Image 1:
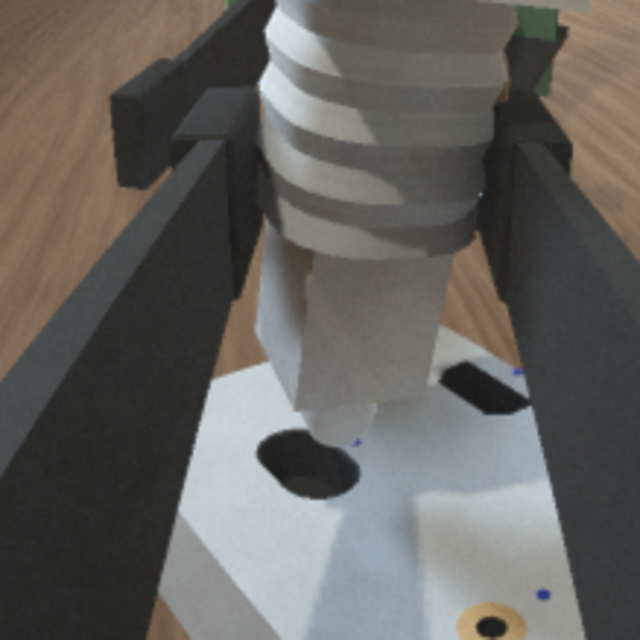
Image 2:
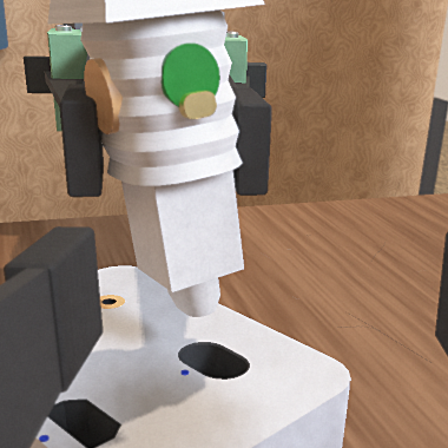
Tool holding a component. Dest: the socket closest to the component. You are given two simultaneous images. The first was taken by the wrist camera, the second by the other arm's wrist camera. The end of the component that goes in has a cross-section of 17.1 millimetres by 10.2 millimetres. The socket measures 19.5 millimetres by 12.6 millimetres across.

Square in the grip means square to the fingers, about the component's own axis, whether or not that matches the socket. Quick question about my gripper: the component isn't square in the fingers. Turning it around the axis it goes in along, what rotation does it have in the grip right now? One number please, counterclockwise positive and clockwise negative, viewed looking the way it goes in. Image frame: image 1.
21.7°

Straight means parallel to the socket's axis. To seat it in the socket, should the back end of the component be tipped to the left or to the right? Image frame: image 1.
left

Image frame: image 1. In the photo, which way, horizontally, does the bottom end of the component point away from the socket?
Left

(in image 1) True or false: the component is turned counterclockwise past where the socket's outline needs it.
False

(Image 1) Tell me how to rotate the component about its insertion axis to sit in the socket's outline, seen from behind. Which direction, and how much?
Counterclockwise, 14.0 degrees

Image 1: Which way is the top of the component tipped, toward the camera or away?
toward

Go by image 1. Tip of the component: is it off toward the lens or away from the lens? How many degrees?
Away from the lens, 2.6°

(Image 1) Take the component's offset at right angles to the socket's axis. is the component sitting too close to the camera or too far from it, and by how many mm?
too close to the camera, 5.8 mm

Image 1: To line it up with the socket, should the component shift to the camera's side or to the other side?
the other side
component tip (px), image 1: [328, 420]
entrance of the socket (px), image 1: [307, 462]
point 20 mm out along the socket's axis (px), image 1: [303, 359]
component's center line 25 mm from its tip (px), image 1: [350, 277]
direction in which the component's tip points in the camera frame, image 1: [-0.14, 0.91, 0.39]
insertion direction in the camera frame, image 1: [-0.01, 0.93, 0.36]
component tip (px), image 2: [195, 306]
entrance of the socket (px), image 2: [213, 359]
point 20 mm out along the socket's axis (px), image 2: [214, 288]
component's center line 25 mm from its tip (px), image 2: [181, 212]
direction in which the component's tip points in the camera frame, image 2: [0.09, 0.89, 0.45]
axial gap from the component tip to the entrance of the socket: 12.6 mm
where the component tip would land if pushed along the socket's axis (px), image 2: [195, 349]
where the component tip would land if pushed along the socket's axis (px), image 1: [330, 483]
